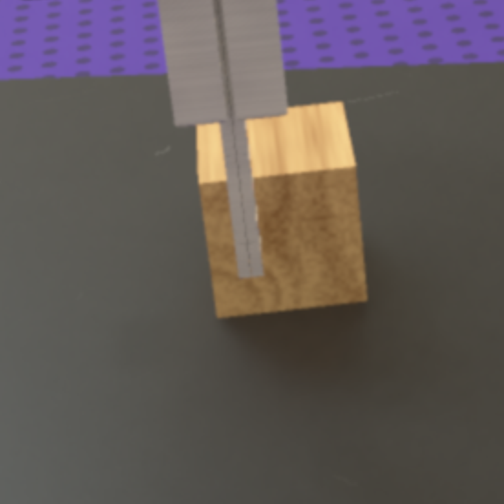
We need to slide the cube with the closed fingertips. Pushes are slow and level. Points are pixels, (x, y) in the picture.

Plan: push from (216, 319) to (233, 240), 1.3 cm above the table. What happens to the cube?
It slides, and turns clockwise by about 40° (seen from above).
